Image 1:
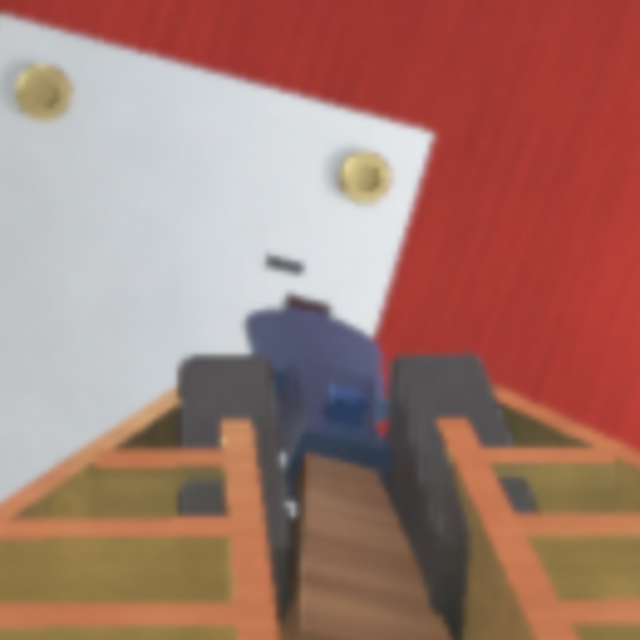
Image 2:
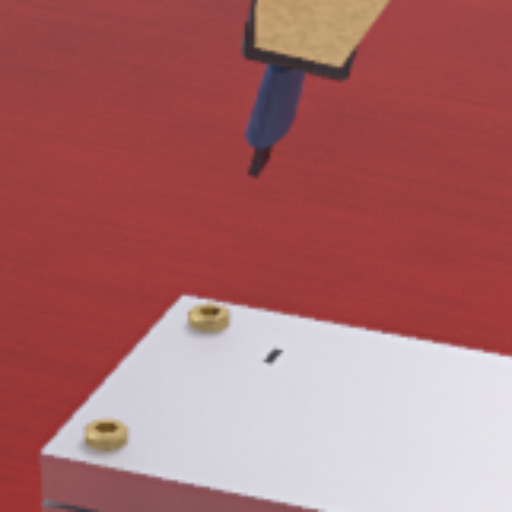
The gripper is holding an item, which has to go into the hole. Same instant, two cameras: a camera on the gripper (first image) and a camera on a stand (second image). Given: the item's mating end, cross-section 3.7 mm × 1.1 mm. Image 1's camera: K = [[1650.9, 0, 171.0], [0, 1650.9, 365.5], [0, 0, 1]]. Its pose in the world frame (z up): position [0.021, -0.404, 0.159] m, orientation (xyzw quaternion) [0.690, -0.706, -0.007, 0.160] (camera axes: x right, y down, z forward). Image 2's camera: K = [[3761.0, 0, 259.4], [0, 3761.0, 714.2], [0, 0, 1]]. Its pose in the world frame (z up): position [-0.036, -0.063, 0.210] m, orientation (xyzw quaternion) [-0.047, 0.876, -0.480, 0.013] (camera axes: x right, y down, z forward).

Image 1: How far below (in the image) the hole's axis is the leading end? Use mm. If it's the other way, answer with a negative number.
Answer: -1.7
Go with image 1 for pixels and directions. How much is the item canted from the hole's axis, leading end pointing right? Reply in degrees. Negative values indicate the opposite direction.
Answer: +12
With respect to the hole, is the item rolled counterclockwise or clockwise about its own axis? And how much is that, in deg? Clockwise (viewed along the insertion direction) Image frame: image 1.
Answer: Hard to tell from this view: somewhere between 25° clockwise and 6° counterclockwise. A closer look or another angle would help.
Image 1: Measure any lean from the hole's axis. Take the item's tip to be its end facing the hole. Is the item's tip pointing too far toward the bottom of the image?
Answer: No
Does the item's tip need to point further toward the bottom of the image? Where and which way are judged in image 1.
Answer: Yes
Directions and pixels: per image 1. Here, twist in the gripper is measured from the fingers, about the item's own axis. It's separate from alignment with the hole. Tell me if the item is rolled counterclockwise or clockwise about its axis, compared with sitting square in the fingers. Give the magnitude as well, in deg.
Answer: Hard to tell from this view: probably between 34° clockwise and 3° clockwise. A closer look or another angle would help.
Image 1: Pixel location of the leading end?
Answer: [306, 303]
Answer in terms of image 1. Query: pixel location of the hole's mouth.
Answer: [284, 265]
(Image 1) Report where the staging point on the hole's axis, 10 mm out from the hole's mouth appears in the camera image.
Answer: [316, 285]
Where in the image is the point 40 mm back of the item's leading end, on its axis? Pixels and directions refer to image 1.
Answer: [356, 595]
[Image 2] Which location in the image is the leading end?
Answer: [258, 168]
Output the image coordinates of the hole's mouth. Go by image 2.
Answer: [273, 356]
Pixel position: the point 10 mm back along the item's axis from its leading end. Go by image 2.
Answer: [278, 96]
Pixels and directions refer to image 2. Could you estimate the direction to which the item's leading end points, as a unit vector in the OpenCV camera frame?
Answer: [-0.22, 0.67, 0.71]
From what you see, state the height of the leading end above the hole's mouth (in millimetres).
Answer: 25.9 mm
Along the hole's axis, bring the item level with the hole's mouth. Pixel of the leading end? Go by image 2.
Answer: [253, 378]
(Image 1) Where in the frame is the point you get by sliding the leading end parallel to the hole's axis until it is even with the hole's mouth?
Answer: [223, 249]
